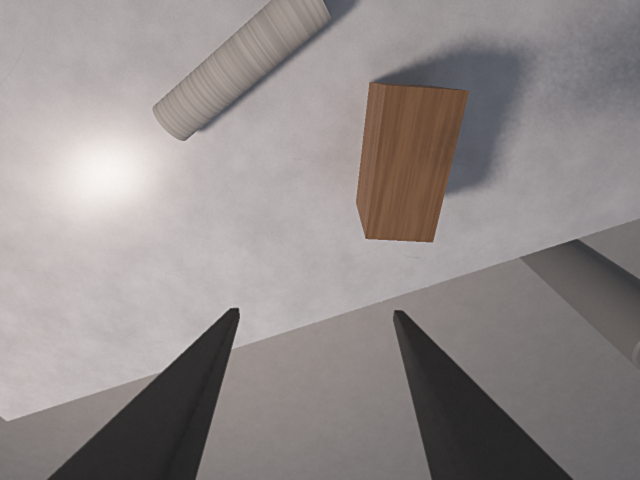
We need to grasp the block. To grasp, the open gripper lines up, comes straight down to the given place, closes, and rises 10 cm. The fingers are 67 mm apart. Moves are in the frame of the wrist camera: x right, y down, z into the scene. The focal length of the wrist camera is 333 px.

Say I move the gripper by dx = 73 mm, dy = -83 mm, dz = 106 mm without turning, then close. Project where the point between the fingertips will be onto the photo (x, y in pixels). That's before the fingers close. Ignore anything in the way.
(414, 172)

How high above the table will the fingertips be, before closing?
77 mm

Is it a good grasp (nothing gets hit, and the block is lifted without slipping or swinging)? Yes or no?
Yes

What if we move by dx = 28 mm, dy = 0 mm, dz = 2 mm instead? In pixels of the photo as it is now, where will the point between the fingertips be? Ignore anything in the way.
(380, 312)

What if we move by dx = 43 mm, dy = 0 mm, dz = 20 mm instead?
(404, 304)

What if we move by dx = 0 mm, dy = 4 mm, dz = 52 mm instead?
(317, 300)

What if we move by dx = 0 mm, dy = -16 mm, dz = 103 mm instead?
(318, 261)
